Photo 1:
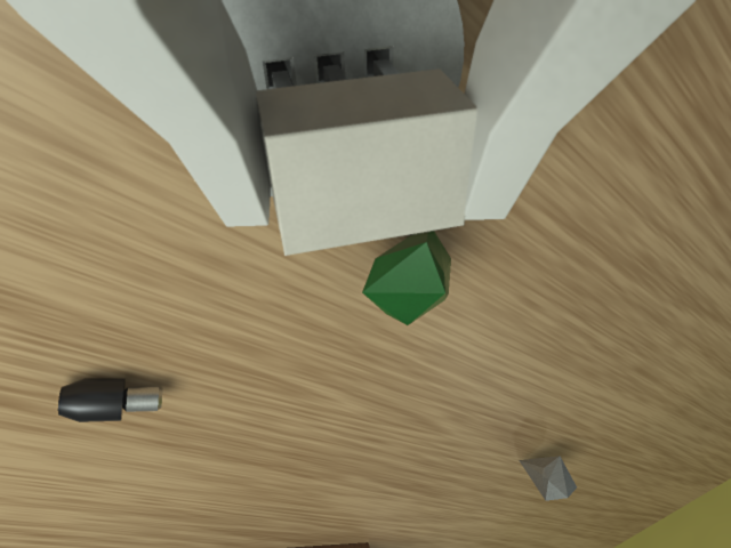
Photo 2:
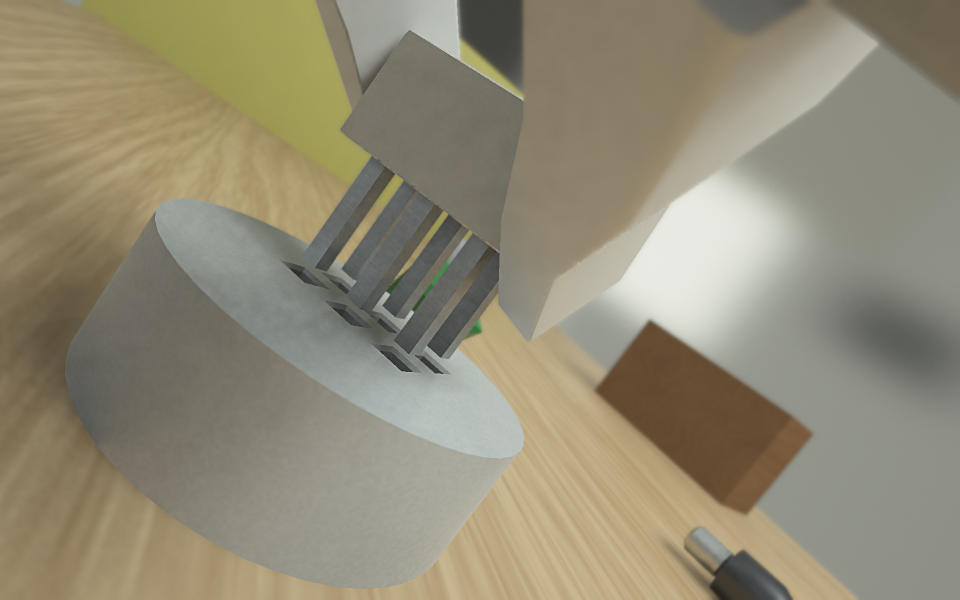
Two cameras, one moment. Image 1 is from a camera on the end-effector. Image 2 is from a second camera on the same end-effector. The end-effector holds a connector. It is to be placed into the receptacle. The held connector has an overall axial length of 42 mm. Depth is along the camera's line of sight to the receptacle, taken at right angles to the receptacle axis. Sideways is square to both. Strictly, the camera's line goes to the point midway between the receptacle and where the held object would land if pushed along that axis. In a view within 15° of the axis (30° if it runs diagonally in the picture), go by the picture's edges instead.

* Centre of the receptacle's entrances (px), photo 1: (332, 93)
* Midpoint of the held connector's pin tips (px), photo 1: (333, 98)
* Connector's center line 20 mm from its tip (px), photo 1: (351, 134)
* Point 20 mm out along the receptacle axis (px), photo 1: (350, 128)
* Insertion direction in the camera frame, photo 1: [-0.25, -0.64, 0.73]
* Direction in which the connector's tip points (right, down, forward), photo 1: [-0.24, -0.64, 0.73]
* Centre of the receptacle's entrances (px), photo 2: (367, 318)
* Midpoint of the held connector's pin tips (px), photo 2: (376, 308)
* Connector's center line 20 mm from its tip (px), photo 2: (442, 217)
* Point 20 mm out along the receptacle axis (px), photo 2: (432, 226)
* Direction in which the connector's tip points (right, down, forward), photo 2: [-0.59, 0.80, 0.11]
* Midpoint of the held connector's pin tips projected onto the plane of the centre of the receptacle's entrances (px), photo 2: (369, 319)
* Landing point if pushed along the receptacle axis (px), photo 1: (331, 94)

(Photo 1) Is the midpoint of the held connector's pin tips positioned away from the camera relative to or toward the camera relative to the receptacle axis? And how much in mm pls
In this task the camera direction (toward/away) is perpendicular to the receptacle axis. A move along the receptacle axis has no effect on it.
0 mm

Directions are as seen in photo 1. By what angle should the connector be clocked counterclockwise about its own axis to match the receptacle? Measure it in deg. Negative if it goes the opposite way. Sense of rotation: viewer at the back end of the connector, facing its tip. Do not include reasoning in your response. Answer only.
0
